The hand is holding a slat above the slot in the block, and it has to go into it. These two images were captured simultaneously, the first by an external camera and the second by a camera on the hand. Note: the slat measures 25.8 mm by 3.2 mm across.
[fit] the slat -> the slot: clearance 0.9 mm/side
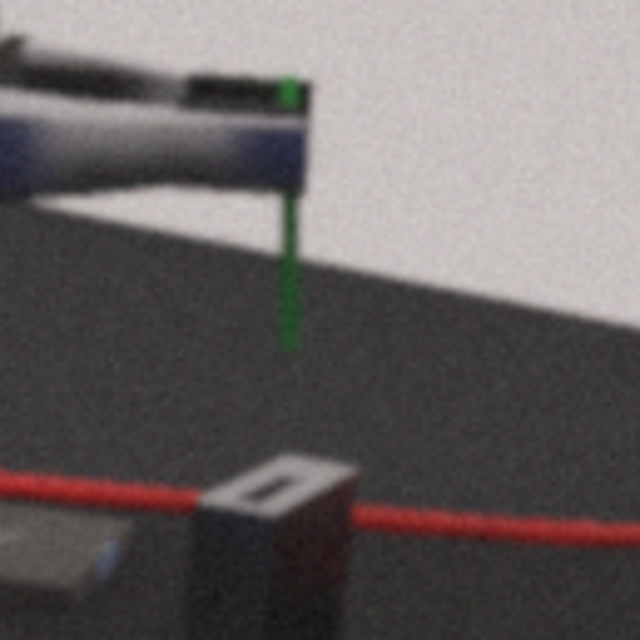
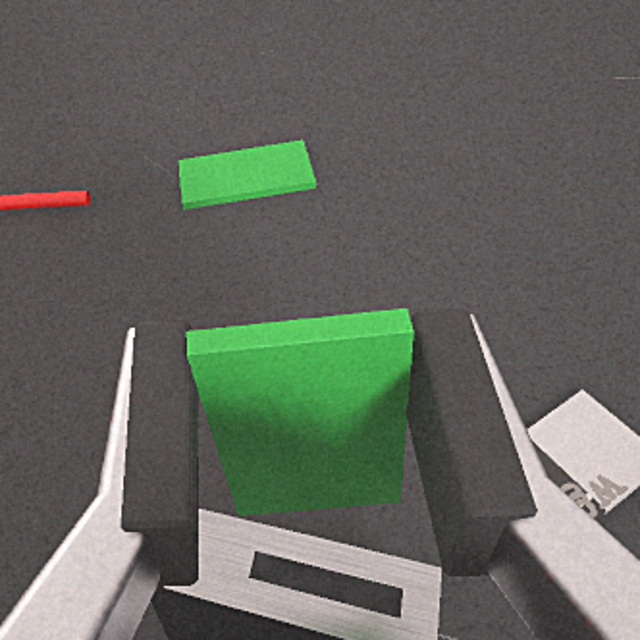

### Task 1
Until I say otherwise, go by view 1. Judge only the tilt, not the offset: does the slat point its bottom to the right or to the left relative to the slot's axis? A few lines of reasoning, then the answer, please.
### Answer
Bottom at (290,341)
50 mm back along its center line: (289,77)
If it were straight, that would be at (318,79)
The difference has a component of 28.8 px to the left
At about 5.36 px/mm, that's 28.8 / 5.36 = 5.4 mm
Its rear end leans asin(5.4 / 50) = 6° that way, so its bottom points to the right
Answer: right

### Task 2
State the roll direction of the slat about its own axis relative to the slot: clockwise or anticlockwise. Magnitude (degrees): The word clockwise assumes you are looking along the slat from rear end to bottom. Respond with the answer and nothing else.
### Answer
anticlockwise, 18 deg

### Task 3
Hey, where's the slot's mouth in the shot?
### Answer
(270,489)

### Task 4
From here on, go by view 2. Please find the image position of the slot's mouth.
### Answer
(324,583)

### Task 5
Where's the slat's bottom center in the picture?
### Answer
(317,499)

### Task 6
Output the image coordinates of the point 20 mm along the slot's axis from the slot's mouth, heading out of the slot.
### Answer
(319,531)

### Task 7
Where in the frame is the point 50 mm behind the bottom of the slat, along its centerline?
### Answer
(297,331)

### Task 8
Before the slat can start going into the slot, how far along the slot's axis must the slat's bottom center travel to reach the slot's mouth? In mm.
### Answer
29.2 mm

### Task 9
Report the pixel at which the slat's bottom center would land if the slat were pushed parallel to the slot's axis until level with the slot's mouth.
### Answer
(325,577)

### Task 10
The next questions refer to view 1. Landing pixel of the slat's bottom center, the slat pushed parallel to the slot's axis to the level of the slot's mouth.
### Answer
(275,490)

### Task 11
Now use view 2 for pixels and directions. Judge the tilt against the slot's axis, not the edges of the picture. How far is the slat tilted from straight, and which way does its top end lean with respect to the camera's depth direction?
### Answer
6 degrees, top end toward the camera

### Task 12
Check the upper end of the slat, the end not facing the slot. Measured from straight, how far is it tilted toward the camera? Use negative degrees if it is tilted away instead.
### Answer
6°
